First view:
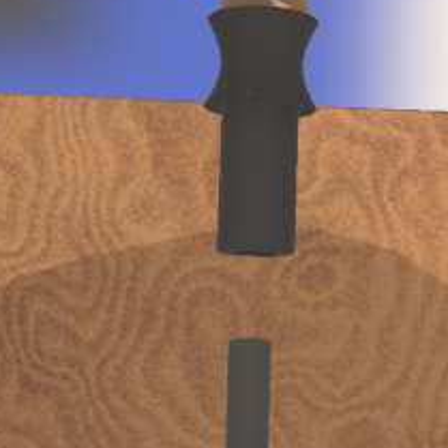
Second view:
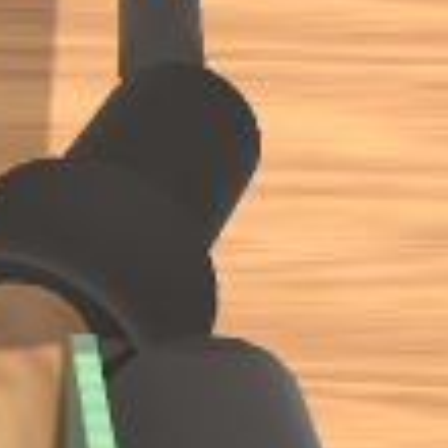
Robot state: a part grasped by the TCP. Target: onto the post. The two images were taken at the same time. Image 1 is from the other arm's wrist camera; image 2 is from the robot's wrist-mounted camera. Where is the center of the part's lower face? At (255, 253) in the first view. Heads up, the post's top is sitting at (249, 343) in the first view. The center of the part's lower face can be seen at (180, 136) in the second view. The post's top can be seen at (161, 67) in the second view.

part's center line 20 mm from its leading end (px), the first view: (259, 124)
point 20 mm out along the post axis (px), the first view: (253, 216)
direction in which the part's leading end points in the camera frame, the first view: [-0.02, 0.99, -0.16]
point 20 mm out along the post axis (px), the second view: (165, 176)
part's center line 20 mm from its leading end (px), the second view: (96, 262)
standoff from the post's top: 14.5 mm
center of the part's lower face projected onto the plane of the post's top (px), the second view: (176, 61)
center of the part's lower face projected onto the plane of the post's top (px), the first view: (252, 345)
